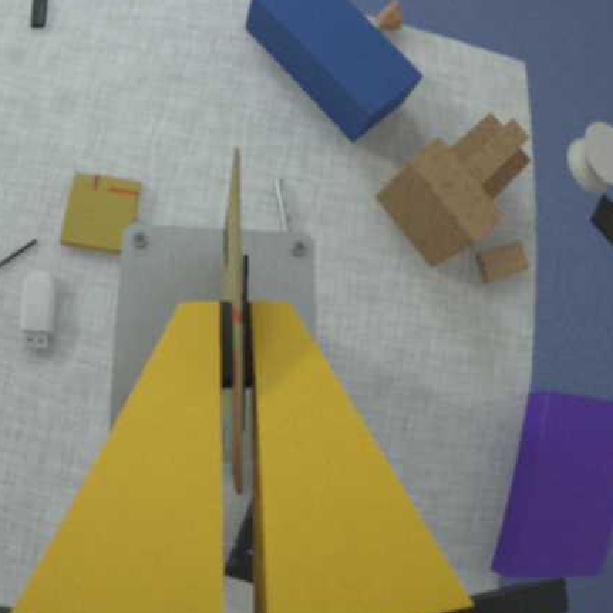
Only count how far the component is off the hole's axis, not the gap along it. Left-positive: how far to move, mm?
-6.3 mm
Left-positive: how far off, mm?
6.3 mm
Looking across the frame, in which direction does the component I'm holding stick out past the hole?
To the left.
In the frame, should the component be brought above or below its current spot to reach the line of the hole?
Below
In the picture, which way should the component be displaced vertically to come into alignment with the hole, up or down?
Down
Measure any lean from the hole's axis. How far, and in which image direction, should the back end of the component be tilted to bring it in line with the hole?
4° to the right
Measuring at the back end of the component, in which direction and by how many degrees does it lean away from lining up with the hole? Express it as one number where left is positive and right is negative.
+4°
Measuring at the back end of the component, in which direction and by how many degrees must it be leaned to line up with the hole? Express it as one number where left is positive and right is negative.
-4°
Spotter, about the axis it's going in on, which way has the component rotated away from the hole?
Counterclockwise
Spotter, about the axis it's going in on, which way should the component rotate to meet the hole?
Clockwise
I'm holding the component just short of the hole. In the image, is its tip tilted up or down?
Up
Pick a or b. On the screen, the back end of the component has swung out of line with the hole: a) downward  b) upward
a
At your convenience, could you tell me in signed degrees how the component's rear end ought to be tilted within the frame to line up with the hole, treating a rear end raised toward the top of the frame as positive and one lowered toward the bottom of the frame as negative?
+5°
